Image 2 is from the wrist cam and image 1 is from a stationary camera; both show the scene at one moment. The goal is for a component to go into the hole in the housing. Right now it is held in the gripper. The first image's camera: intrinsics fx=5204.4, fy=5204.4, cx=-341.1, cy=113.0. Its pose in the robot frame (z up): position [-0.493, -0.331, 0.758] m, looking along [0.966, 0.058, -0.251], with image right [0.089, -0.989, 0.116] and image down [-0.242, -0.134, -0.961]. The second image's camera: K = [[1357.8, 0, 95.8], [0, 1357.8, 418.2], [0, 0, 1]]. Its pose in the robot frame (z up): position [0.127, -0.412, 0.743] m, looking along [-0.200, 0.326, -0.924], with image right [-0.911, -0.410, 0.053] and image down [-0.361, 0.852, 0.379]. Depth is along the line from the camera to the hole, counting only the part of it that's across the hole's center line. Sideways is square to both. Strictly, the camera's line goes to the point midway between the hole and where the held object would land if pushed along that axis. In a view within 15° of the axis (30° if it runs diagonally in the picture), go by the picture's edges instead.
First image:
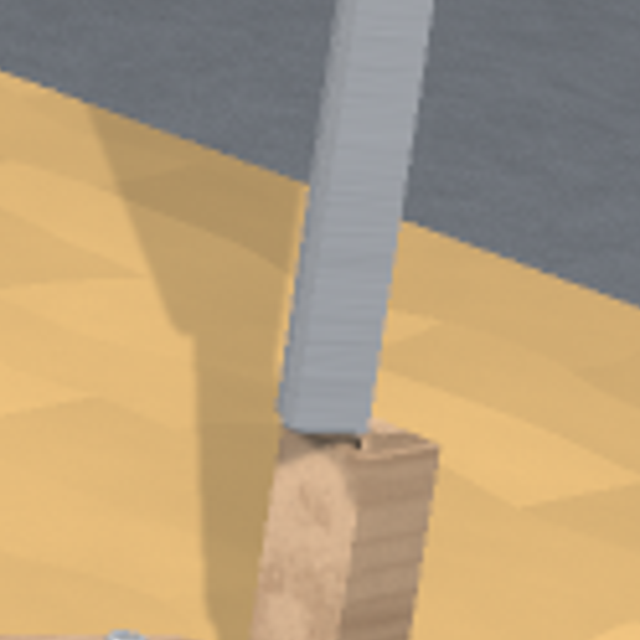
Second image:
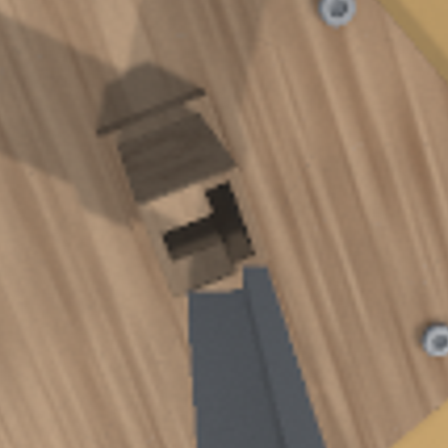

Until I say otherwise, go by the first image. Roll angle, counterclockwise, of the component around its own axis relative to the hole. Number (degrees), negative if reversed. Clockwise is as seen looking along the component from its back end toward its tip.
-19
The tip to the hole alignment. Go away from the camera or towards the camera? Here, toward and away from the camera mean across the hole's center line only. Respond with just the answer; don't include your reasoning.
Away
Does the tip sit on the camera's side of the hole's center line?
Yes
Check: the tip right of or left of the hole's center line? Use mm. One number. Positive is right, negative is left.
-6
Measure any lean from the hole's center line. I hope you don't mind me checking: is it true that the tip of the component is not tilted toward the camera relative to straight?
No
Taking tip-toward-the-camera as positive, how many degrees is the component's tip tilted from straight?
6 degrees
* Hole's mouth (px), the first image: (361, 432)
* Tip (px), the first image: (309, 424)
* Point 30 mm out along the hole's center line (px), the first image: (401, 185)
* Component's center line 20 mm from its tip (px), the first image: (335, 254)
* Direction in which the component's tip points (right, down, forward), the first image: [-0.13, 0.98, 0.14]
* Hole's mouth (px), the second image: (204, 233)
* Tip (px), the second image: (226, 303)
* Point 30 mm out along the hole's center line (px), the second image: (241, 307)
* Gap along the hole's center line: 2 mm
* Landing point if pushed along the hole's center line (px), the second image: (224, 299)
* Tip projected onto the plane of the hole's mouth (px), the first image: (307, 440)
